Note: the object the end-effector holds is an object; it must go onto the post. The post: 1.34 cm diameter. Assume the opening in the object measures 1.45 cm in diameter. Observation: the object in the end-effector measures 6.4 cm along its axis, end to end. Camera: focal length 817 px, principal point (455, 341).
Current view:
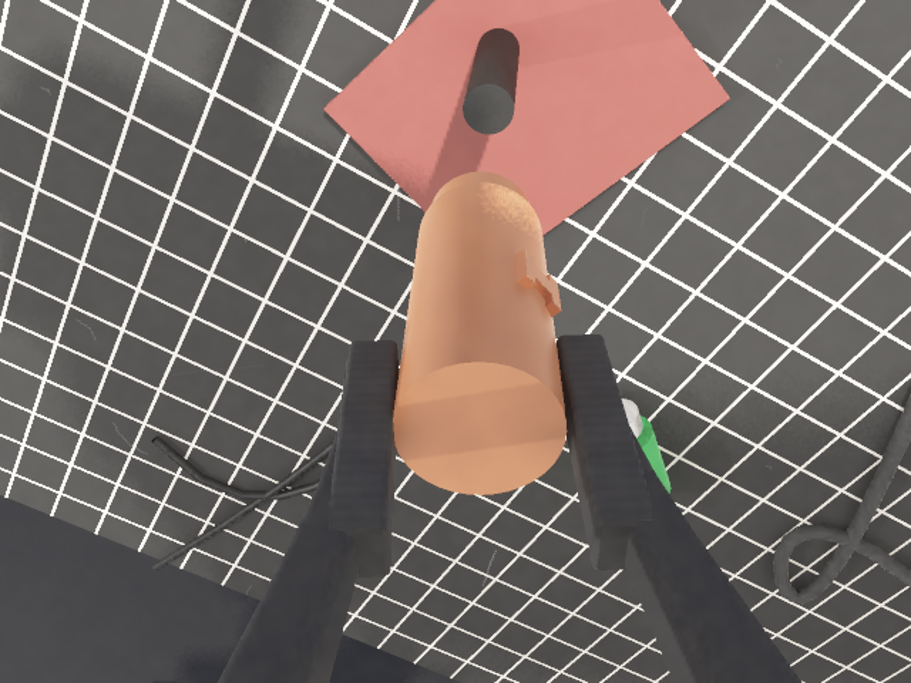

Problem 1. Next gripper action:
Swing the object's tail end 3° left, pivoting on its leading end. Move the object 2.0 mm left. Then slide it straight on.
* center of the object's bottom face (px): (480, 219)
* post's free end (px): (488, 109)
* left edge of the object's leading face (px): (429, 212)
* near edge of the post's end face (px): (492, 84)
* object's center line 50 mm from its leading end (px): (479, 369)
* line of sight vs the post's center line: 20°
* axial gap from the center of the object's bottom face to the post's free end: 61.3 mm
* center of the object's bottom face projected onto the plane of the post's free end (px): (495, 112)
